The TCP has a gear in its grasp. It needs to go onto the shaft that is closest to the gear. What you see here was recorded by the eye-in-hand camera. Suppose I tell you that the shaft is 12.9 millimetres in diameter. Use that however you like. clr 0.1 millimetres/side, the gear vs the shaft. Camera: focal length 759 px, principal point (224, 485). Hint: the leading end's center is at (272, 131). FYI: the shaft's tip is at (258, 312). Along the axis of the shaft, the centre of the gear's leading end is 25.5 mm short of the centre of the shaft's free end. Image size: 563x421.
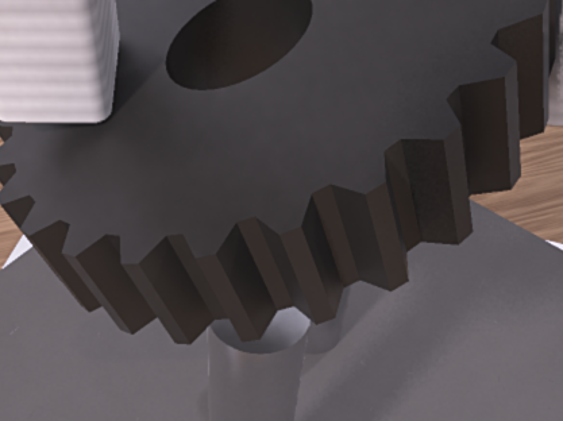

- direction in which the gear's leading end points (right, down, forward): [0.35, 0.45, 0.82]
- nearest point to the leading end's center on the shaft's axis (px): (271, 132)
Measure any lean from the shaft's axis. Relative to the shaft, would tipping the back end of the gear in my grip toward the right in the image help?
Yes
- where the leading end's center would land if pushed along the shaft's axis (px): (259, 311)
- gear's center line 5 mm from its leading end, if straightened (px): (275, 82)
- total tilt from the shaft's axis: 21°
